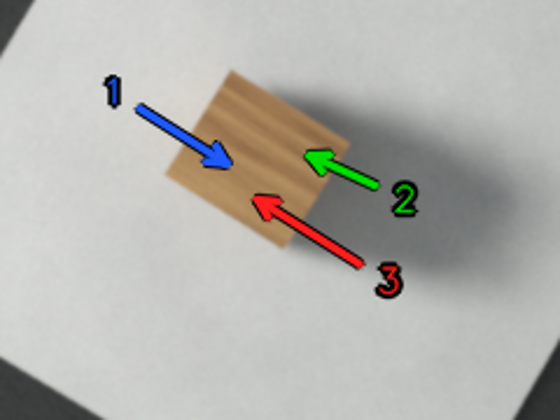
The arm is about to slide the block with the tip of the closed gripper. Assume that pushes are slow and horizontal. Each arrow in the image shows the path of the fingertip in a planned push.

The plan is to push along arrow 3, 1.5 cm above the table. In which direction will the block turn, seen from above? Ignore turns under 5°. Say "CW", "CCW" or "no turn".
CW

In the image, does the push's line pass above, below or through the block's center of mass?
Below it

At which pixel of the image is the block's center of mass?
(258, 161)

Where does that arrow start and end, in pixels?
From (359, 264) to (257, 199)
